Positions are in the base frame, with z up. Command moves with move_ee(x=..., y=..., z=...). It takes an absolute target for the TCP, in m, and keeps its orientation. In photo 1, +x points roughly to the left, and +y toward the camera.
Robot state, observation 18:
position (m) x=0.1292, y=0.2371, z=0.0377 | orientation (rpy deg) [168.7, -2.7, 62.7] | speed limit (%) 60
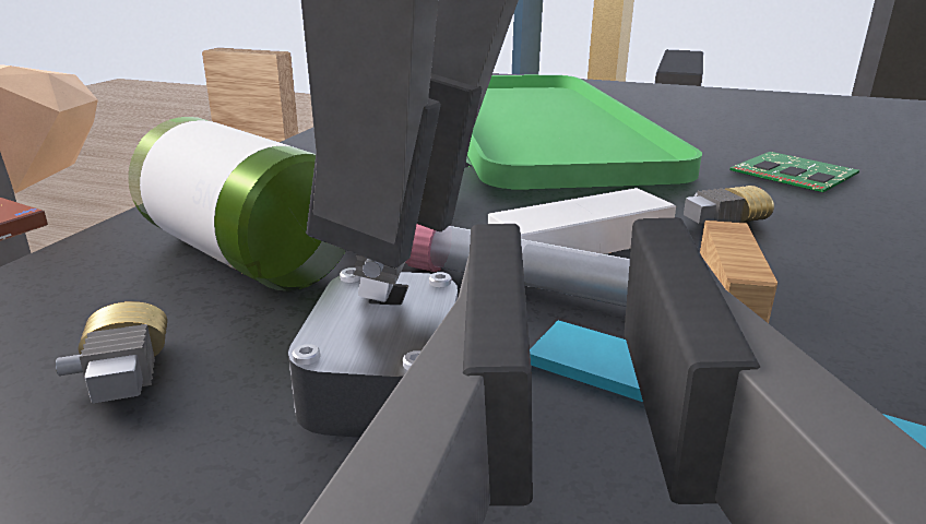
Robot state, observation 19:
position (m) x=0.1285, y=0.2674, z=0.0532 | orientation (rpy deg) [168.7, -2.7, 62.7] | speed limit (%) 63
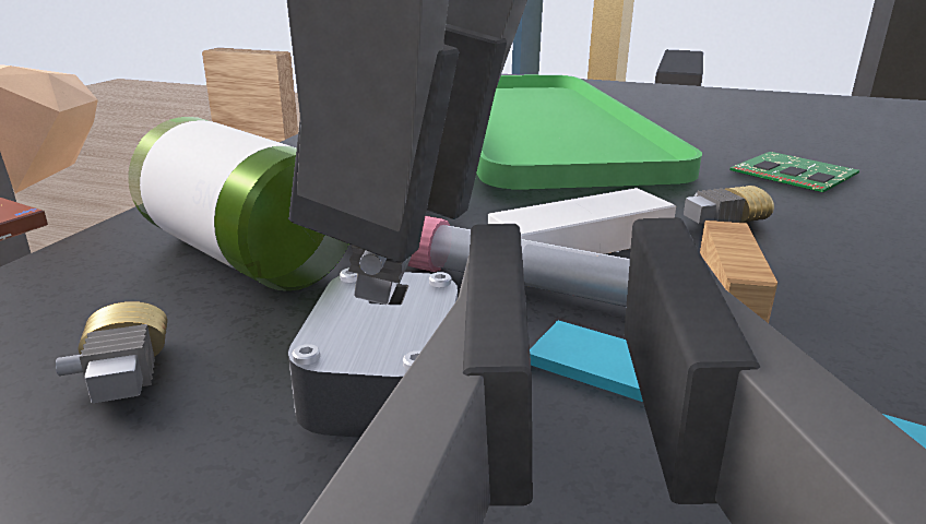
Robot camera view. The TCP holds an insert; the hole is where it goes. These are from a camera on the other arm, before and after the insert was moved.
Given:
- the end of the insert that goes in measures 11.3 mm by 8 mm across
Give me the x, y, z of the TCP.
x=0.1285, y=0.2674, z=0.0532
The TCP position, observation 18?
x=0.1292, y=0.2371, z=0.0377
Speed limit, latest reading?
63%
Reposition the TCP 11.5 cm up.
move_ee(x=0.1285, y=0.2674, z=0.1682)
